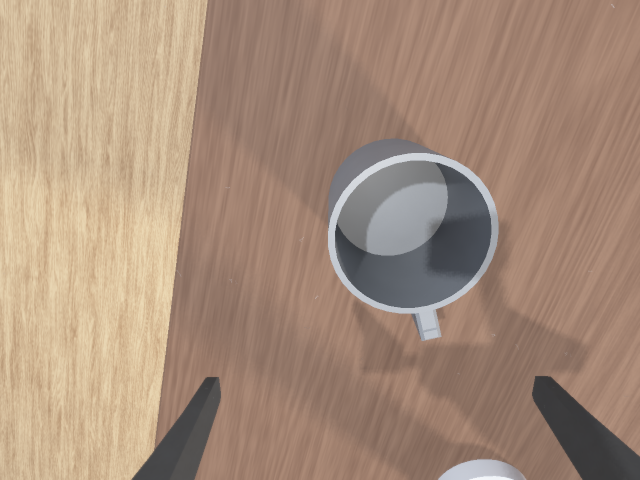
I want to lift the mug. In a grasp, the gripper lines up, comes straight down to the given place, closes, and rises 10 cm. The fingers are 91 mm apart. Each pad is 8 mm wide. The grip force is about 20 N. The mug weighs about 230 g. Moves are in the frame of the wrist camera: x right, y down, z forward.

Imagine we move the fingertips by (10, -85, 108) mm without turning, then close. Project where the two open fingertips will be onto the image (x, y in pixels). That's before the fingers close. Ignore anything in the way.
(286, 165) and (448, 162)

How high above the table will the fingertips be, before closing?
48 mm

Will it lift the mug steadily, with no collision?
No

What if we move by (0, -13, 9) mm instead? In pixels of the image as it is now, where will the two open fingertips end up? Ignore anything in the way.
(227, 333) and (518, 331)

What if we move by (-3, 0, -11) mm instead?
(198, 401) and (544, 400)

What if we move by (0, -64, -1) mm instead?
(219, 168) and (535, 162)

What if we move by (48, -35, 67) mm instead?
(360, 256) and (559, 254)

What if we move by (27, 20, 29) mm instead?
(314, 412) and (566, 412)

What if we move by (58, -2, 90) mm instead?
(373, 318) and (550, 317)

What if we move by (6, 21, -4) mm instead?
(237, 464) and (561, 466)

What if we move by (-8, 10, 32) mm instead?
(220, 380) and (465, 379)
